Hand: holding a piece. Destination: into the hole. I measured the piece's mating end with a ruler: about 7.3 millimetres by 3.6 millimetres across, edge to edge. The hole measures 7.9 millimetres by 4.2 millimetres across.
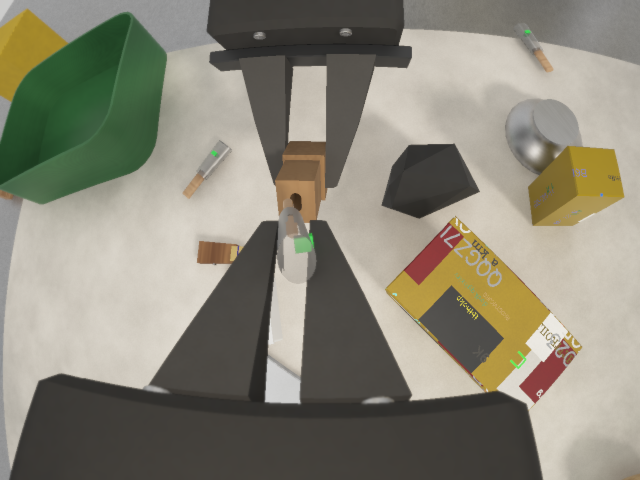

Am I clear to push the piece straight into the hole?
No. Swing the piece's rear end 8° to the left and 19° away from the viewer, pivoting on its tip. Roll it 4° clockwise, as seen from its rear end. Shift the piece 1.9 mm to the right. Then slide it straight in.
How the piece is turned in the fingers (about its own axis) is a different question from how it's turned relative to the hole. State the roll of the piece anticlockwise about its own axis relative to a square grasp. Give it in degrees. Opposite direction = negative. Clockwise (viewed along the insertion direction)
5
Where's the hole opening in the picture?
[296, 202]
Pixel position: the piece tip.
[288, 208]
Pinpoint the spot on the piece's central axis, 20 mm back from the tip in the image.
[291, 226]
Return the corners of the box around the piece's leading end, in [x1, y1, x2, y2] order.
[282, 198, 294, 217]
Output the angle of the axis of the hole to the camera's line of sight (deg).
32
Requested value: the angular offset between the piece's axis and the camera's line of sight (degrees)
16
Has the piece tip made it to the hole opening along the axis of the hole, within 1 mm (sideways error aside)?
No
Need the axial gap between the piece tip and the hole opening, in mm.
5.6
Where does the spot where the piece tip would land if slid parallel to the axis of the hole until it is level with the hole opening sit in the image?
[291, 200]
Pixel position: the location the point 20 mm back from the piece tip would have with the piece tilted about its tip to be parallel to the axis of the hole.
[276, 241]
